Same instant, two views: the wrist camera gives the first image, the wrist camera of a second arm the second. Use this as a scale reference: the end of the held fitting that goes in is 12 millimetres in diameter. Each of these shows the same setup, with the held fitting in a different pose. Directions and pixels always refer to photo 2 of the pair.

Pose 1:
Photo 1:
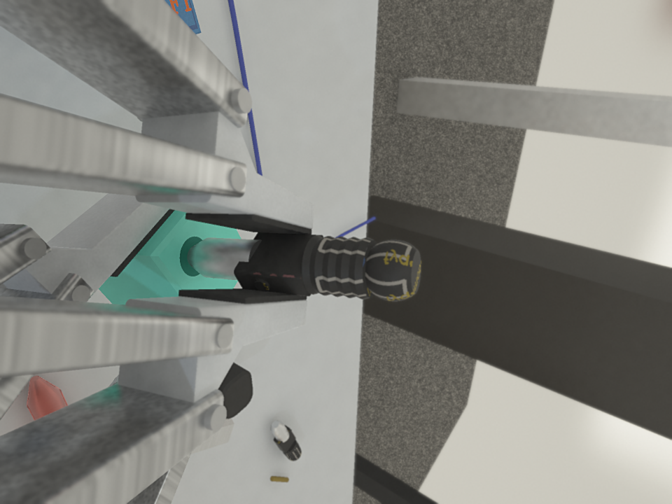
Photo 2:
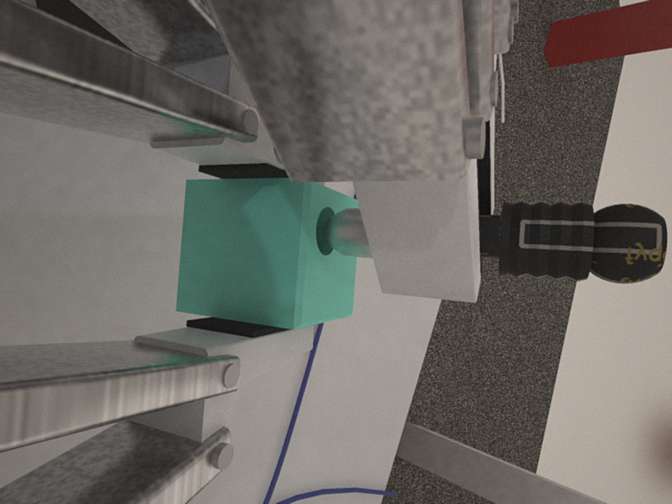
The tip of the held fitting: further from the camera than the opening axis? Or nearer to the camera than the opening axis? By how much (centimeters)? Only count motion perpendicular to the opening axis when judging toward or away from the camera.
0.00 cm

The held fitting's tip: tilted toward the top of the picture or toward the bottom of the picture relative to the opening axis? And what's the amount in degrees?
0.0°

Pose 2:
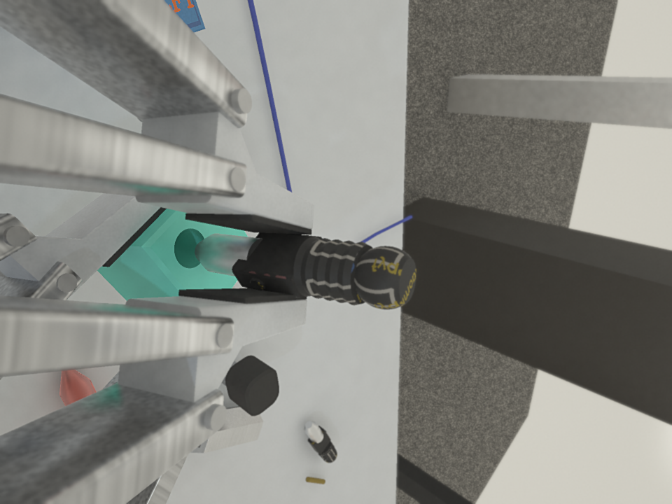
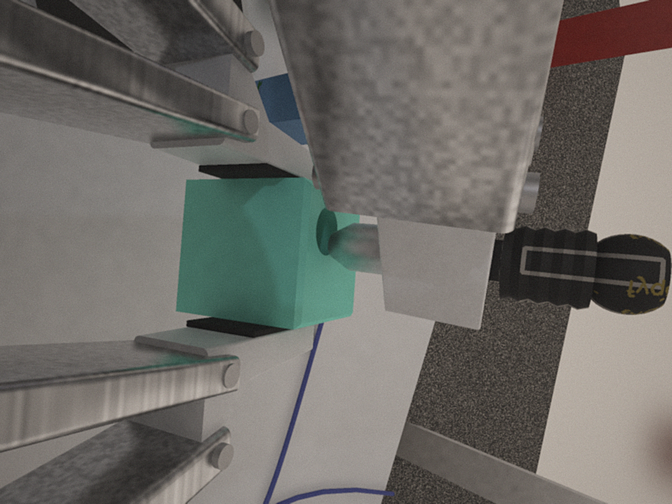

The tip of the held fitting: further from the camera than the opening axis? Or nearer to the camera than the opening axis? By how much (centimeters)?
0.20 cm further

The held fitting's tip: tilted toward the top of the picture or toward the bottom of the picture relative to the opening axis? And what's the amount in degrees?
2.2° up

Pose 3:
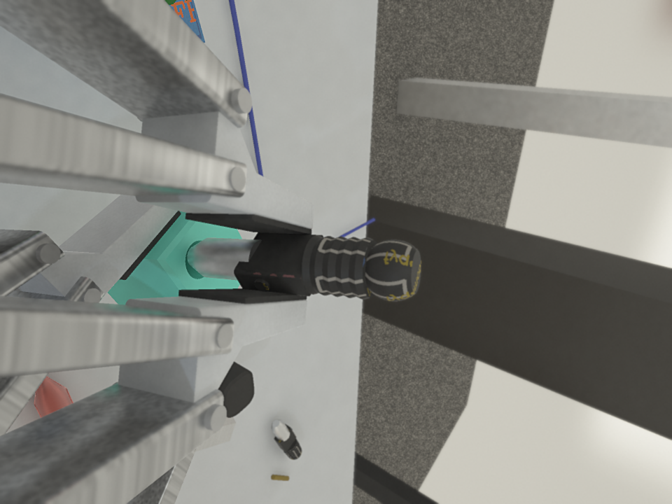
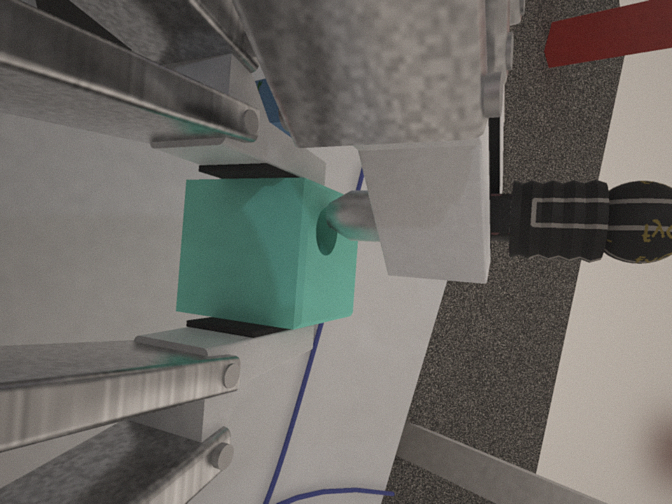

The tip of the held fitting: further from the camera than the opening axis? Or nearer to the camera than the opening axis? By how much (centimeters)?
0.19 cm nearer

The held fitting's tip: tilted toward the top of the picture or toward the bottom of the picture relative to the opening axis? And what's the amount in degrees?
0.0°
